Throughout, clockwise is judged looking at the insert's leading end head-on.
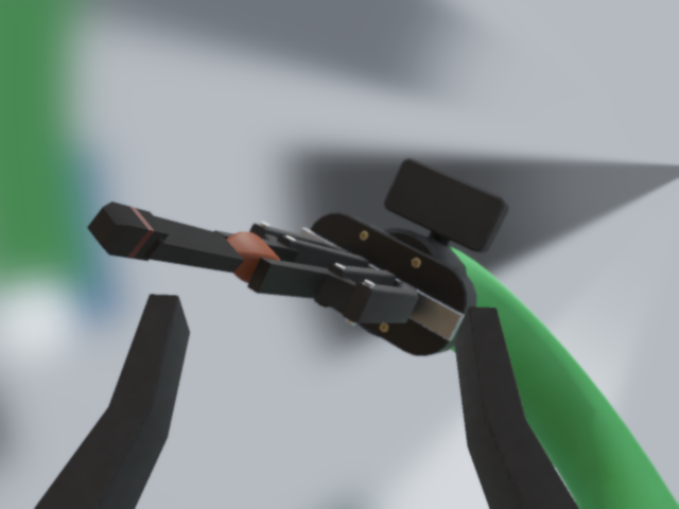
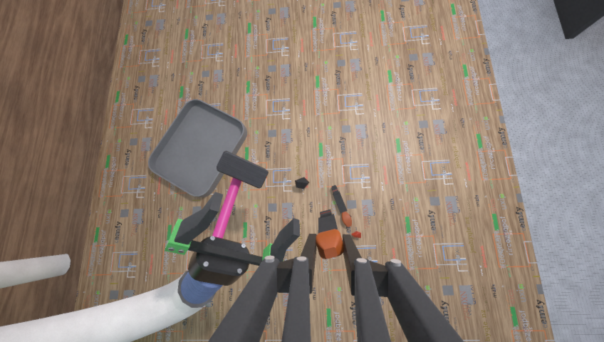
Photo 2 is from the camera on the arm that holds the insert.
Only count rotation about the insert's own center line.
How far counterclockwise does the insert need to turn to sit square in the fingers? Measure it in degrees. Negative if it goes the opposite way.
15
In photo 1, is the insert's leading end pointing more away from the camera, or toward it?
Toward
